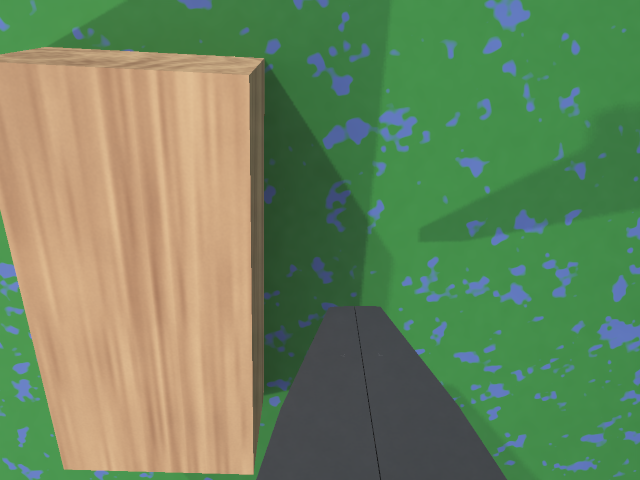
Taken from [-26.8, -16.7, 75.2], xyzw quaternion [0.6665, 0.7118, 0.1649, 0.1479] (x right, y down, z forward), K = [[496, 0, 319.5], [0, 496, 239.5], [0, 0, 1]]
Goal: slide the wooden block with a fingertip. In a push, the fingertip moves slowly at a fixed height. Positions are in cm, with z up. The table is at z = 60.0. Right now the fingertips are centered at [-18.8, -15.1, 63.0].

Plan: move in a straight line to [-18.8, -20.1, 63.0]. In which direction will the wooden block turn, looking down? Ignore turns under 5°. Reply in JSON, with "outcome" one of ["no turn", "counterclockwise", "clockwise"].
{"outcome": "no turn"}

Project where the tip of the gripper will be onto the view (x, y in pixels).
[182, 302]

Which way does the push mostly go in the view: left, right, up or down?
left

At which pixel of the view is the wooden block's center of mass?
[157, 277]

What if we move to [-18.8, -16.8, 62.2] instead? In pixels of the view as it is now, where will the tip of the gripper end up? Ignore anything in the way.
[295, 294]

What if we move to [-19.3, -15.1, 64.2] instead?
[359, 317]

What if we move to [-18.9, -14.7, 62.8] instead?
[366, 304]
